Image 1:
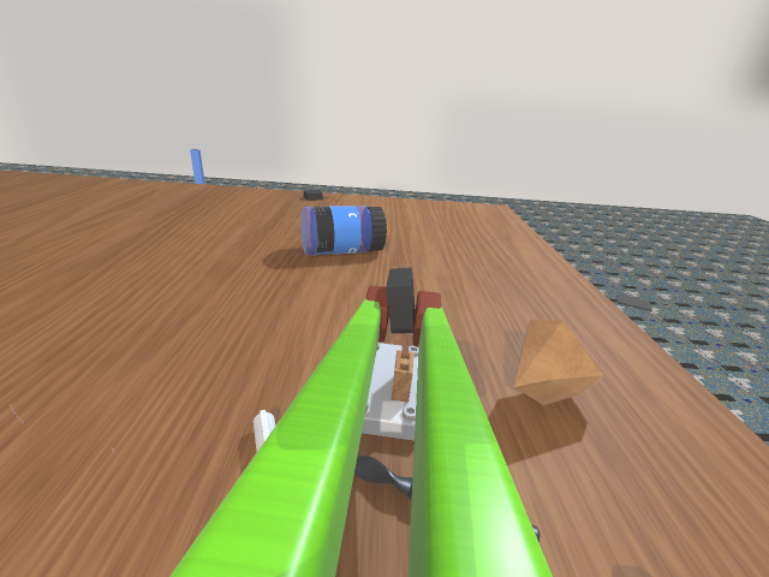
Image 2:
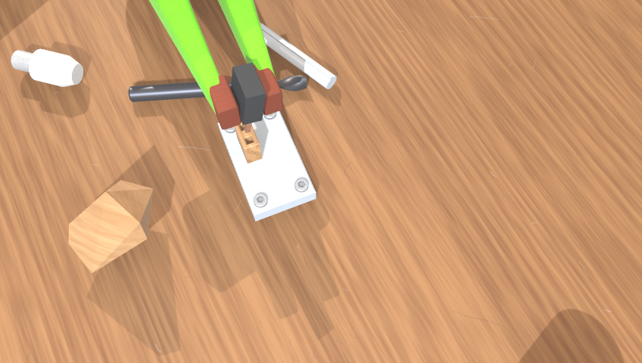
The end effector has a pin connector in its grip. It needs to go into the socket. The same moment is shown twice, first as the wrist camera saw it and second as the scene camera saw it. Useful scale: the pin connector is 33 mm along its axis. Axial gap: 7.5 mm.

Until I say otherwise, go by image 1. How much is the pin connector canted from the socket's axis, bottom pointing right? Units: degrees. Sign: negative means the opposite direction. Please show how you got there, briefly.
Bottom at [406, 348]
30 mm back along its center line: [400, 284]
If it were straight, that would be at [414, 284]
The difference has a component of 13.7 px left
At about 2.59 px/mm, that's 13.7 / 2.59 = 5.3 mm
Its rear end leans asin(5.3 / 30) = 10° that way, so its bottom points right
So: +10

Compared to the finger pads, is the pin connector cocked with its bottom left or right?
Right

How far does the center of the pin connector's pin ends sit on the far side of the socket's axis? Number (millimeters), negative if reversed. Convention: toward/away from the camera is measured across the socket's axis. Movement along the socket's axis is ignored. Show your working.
Image 1: bottom at [406, 348], socket at [404, 361]
Image 2: bottom at [244, 123], socket at [246, 132]
Let g be the gap along the axis, d the offset away from image 1's camera, and s the offset to the right in image 1
s ≈ 0.0 mm
In image 1 it looks 5.5 mm out along the axis: 0.8 g + 0.6 d = 5.5
In image 2 it looks 4.4 mm out along the axis: 0.5 g - 0.86 d - 0.12 s = 4.4
Solving: g = 7.5 mm, d = -0.8 mm
So: -0.8

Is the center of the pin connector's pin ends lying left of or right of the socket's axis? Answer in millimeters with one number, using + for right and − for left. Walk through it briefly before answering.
Bottom at [406, 348], socket at [404, 361]
Gap along the axis ≈ 7.5 mm
Pushed straight in, it lands at [404, 362]
Its miss has a component of 0.0 px left
Scale that way ≈ 2.32 px/mm
Offset = 0.0 / 2.32 = 0.0 mm
So: 0.0
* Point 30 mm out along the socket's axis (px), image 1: [412, 300]
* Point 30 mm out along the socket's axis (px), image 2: [239, 98]
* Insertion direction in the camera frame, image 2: [-0.01, 0.42, 0.91]
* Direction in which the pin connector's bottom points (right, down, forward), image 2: [-0.18, 0.47, 0.86]
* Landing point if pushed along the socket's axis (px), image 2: [246, 131]

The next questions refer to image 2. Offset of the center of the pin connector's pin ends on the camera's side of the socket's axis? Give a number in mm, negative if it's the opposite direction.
-0.8
